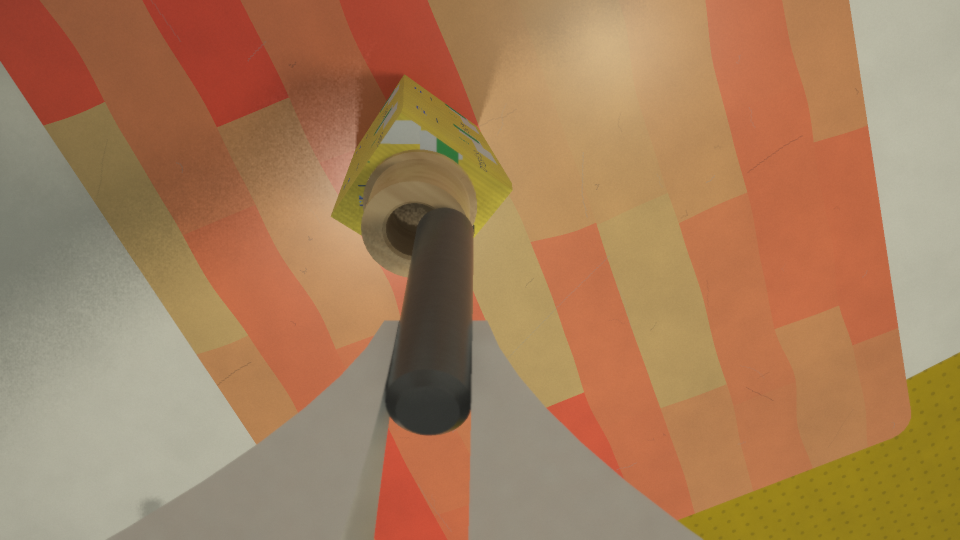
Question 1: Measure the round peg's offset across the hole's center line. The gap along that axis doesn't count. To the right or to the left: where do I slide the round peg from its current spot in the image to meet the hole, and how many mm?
To the left, 7.7 mm

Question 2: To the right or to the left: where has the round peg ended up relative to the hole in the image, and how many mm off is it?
To the right, 7.7 mm

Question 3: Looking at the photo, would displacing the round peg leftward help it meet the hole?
Yes

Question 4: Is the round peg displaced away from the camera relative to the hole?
No

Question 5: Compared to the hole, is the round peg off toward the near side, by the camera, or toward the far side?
Toward the near side, 1.7 mm.

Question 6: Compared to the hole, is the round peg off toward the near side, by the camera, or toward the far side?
Toward the near side, 1.7 mm.
